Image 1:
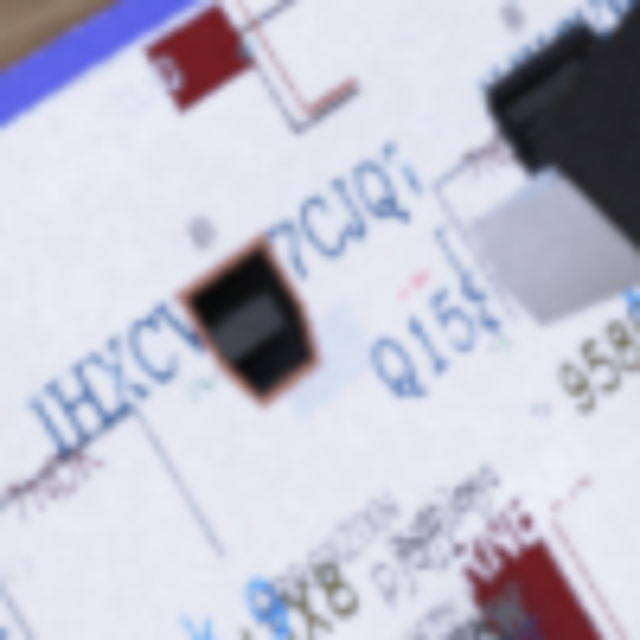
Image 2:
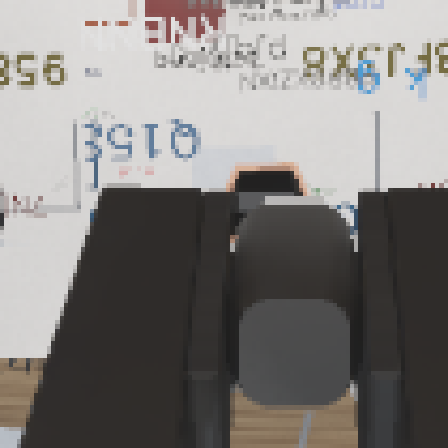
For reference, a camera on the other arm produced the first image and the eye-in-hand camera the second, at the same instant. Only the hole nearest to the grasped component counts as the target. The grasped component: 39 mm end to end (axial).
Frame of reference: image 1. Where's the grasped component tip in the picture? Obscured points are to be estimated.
(530, 256)
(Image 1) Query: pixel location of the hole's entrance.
(255, 324)
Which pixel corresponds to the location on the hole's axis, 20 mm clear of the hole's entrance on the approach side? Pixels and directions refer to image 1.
(478, 221)
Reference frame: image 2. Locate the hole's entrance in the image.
(266, 202)
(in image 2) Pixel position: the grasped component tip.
(294, 230)
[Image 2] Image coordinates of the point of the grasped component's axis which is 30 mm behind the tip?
(294, 319)
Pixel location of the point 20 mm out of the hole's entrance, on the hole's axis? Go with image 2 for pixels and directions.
(271, 248)
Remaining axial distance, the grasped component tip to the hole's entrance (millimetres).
23.8 mm
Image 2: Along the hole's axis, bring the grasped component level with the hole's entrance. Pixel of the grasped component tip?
(285, 178)
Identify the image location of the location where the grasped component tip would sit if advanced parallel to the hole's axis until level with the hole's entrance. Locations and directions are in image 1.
(258, 377)
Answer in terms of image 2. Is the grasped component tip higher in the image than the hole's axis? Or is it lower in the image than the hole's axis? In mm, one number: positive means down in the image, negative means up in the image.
-2.8
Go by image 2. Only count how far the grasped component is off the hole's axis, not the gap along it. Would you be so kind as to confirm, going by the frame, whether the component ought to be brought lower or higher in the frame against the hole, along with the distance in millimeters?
Lower, 2.8 mm
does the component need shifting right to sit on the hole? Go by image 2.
no
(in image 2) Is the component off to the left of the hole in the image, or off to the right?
It's off to the right.
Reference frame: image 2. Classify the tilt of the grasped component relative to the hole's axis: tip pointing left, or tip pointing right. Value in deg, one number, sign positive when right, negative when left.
2
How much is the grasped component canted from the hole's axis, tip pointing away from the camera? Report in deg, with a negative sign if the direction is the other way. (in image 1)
-3
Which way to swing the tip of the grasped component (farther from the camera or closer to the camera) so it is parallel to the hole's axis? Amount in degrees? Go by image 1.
farther, 3°
